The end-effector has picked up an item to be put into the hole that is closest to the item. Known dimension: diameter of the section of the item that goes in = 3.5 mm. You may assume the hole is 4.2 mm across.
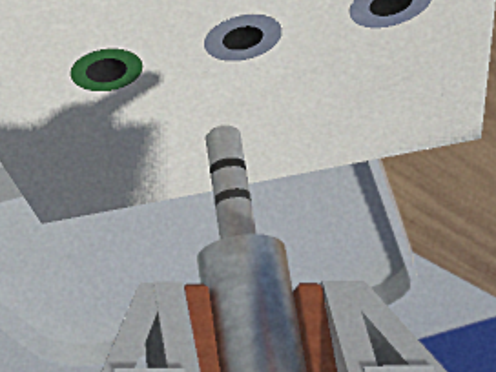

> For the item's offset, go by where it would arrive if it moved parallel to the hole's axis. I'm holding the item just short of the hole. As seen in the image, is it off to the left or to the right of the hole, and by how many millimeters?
To the left, 3.5 mm
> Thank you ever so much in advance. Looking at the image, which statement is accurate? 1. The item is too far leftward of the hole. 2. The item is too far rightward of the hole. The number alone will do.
1
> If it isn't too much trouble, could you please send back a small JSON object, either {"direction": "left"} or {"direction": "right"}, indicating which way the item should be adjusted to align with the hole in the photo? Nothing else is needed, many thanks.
{"direction": "right"}
